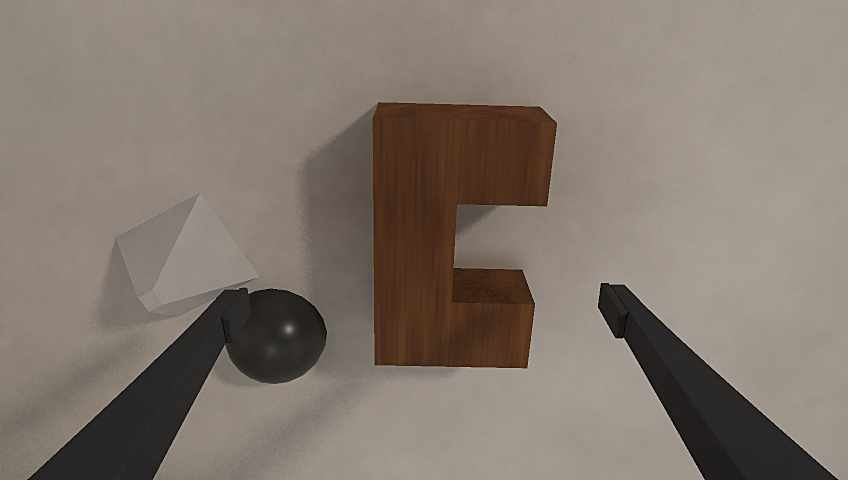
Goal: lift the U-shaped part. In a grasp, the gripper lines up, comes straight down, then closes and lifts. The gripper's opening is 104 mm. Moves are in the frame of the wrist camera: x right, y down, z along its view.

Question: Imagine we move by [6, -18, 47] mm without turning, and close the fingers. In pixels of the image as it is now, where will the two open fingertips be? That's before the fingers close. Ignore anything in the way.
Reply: [303, 238] and [577, 235]

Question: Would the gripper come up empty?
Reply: No
